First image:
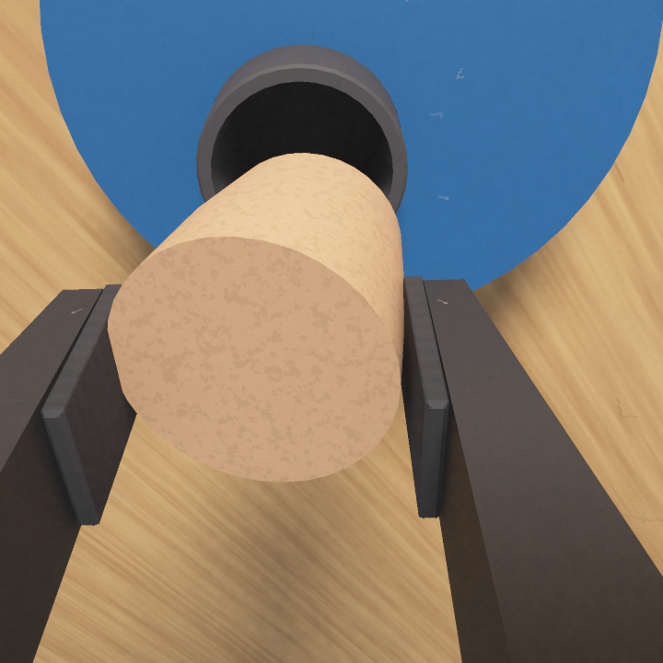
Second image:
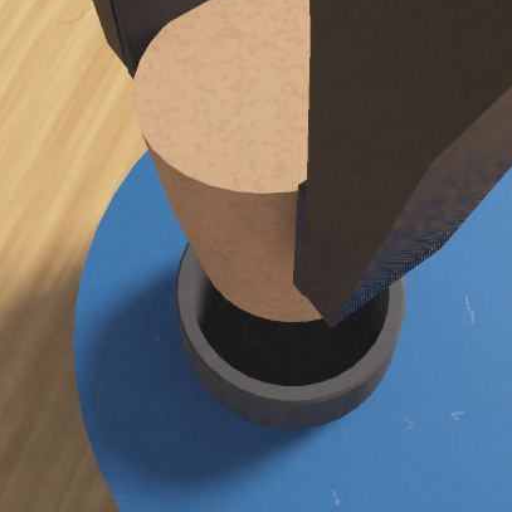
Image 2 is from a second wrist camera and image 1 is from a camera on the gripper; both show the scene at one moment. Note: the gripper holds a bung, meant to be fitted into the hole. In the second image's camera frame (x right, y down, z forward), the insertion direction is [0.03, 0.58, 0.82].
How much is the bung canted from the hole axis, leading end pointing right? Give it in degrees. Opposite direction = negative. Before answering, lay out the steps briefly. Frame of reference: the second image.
Leading end at (295, 233)
20 mm back along its center line: (278, 112)
If it were straight, that would be at (300, 138)
The difference has a component of 23.3 px left
At about 10.92 px/mm, that's 23.3 / 10.92 = 2.1 mm
Its rear end leans asin(2.1 / 20) = 6° that way, so its leading end points right
So: 6
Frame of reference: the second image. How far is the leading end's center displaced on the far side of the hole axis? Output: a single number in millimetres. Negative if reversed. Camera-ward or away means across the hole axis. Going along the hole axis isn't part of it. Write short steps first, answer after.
The second image: leading end at (295, 233), hole at (289, 286)
The first image: leading end at (309, 242), hole at (302, 174)
Let g be the gap along the axis, d the offset away from the second image's camera, and s the offset to the right in the second image
s ≈ 0.3 mm
In the second image it looks 5.6 mm out along the axis: 0.38 g + 0.93 d = 5.6
In the first image it looks 7.4 mm out along the axis: 0.37 g - 0.49 d - 0.79 s = 7.4
Solving: g = 18.6 mm, d = -1.6 mm
So: -1.6
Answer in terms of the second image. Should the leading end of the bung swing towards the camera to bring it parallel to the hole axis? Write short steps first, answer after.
If it were straight, the bung would be seen about 25° from end-on
It's seen about 34° from end-on
Its rear end leans 34 - 25 = 9° away from the camera, so its leading end points towards the camera
So: No
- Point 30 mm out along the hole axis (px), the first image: (292, 287)
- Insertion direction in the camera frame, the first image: [0.00, -0.56, 0.83]
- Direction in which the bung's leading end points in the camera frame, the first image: [0.18, -0.55, 0.82]
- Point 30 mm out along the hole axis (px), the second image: (295, 169)
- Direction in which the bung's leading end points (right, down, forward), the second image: [0.13, 0.69, 0.71]
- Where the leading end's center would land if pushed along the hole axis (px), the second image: (292, 298)
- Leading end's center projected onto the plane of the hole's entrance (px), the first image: (313, 179)
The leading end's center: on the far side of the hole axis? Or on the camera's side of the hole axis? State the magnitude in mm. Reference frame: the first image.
0.6 mm to the far side
